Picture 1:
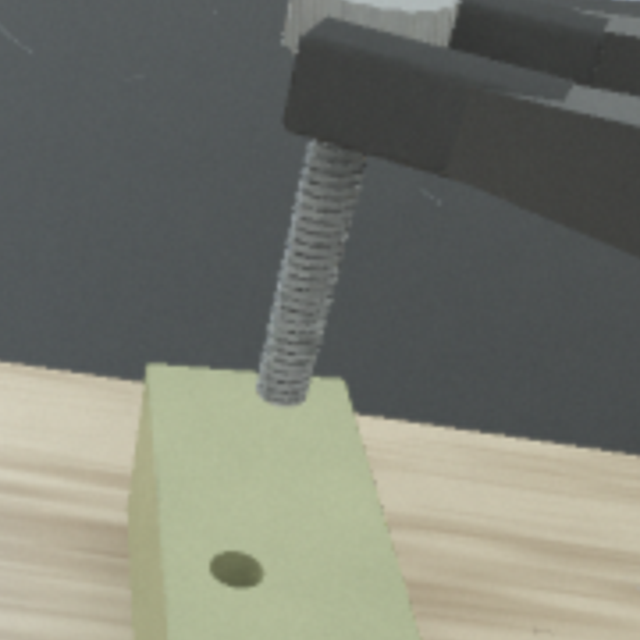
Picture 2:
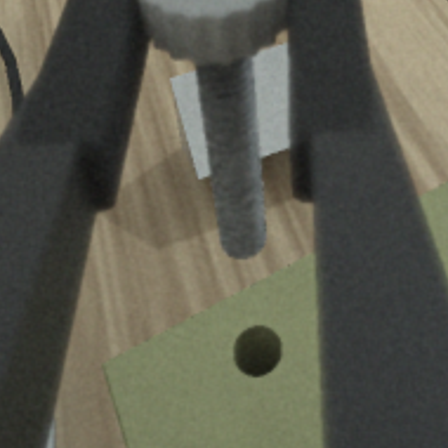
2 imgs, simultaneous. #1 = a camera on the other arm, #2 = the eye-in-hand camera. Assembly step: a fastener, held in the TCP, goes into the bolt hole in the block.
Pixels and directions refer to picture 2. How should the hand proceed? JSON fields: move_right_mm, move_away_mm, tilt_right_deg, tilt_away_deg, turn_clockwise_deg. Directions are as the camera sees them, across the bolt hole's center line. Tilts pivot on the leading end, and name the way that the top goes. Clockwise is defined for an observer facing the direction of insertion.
{"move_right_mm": 0.2, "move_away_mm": 0.3, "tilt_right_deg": 0, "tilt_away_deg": 0, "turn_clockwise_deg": 0}

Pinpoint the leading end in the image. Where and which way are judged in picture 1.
(280, 393)

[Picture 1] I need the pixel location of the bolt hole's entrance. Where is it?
(236, 569)

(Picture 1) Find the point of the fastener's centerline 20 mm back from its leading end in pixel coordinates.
(320, 223)

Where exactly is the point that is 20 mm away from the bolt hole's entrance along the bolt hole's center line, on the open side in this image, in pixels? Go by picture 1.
(267, 441)

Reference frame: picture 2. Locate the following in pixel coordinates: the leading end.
(243, 238)

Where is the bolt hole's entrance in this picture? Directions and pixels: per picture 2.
(257, 350)

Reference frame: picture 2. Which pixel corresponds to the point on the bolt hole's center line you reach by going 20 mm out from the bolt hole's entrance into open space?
(248, 268)

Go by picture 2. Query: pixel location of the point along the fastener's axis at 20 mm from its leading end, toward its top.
(231, 127)

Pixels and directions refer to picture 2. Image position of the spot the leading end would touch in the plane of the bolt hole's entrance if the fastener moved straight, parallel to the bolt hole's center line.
(256, 352)

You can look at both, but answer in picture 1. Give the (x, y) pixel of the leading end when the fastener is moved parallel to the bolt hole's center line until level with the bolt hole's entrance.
(238, 571)

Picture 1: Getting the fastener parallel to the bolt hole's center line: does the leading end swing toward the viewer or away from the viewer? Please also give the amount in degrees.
0°
